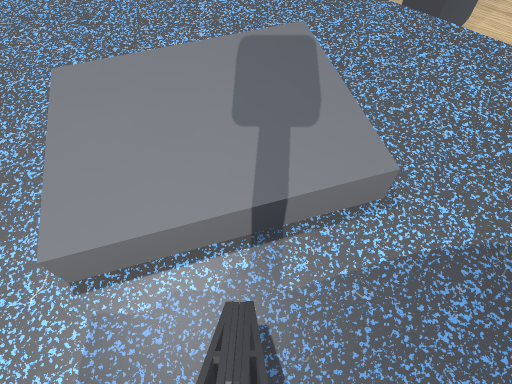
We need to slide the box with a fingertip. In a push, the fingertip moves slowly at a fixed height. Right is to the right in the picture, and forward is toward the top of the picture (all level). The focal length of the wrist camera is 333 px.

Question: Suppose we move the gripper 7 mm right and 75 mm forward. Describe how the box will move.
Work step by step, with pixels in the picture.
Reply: The push goes from (240, 317) to (258, 169).
In the picture, it goes mostly up.
The center of mass is at (206, 129).
The push's line passes right of the center of mass.
Pushing up, right of the center of mass, turns it counterclockwise.
Answer: It slides, and turns counterclockwise by about 10° (seen from above).

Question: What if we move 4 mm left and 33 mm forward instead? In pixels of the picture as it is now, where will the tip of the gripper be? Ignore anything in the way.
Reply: (233, 243)

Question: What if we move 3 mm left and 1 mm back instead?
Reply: (232, 318)
